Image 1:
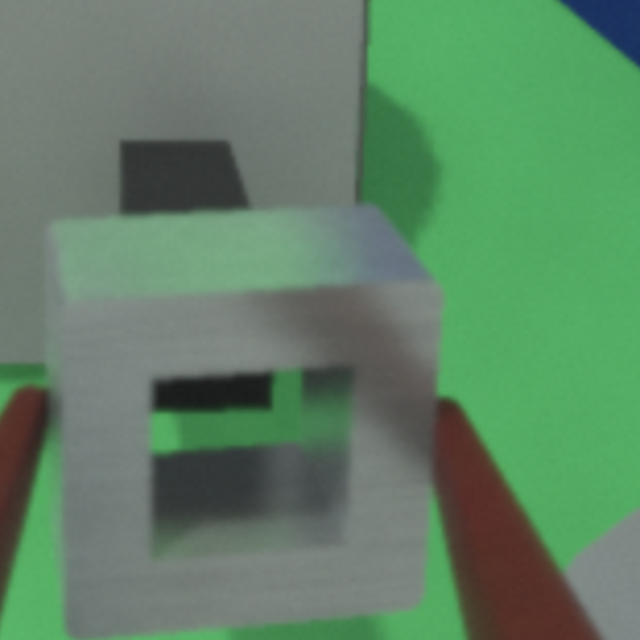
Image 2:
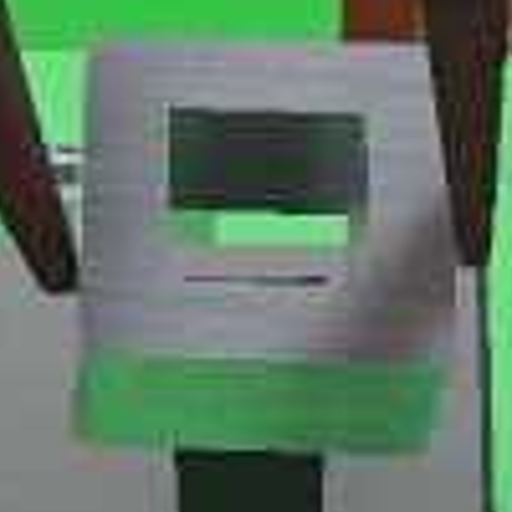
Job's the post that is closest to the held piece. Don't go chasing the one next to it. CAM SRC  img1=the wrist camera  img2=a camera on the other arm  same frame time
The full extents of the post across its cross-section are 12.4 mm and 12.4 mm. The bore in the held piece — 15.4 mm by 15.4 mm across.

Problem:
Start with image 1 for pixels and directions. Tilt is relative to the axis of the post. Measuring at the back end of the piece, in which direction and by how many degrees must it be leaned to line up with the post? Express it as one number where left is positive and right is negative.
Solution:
+5°
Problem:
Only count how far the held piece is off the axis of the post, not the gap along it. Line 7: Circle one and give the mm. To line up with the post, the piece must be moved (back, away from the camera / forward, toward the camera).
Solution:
Back, away from the camera, 1 mm
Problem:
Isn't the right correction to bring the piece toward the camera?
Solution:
No
